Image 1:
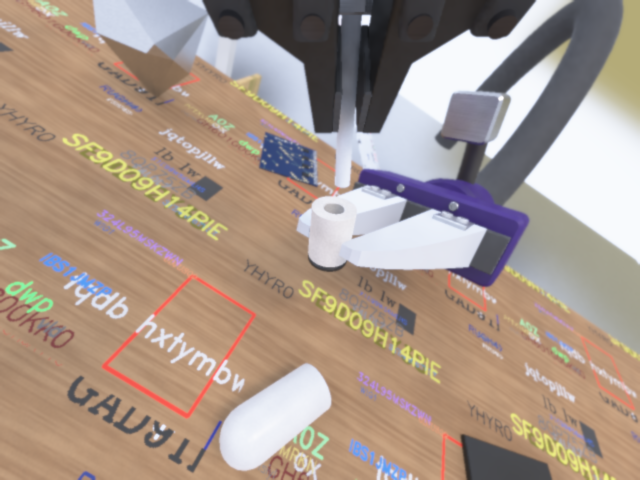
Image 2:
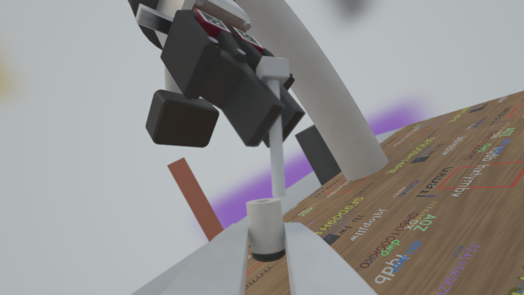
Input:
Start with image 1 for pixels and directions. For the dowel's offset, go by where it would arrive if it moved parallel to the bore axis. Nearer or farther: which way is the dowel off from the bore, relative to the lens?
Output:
Farther
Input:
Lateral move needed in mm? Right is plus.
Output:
-1.6 mm
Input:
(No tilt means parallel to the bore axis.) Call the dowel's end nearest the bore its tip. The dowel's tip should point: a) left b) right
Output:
a
